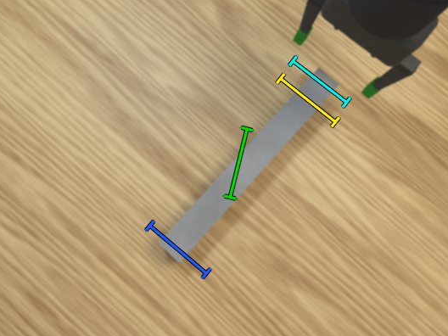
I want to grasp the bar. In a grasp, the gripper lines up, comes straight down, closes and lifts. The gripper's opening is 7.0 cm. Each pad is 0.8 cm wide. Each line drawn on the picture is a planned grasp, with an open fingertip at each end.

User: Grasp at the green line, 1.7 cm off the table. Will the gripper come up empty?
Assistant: Yes.
